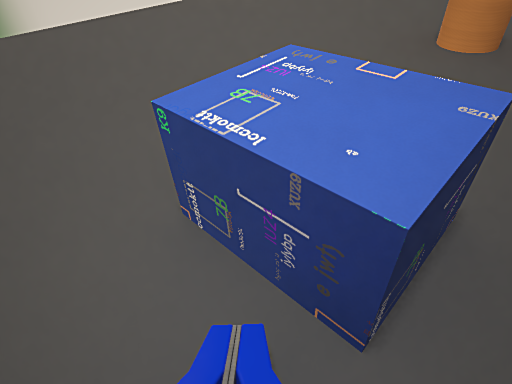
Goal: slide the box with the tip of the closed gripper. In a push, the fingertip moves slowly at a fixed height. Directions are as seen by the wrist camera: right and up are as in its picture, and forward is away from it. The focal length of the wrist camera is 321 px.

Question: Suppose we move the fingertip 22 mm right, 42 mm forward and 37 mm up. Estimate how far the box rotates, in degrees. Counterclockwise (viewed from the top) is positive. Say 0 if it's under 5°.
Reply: 0

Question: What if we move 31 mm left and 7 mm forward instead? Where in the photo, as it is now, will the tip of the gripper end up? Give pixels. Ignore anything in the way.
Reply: [143, 350]
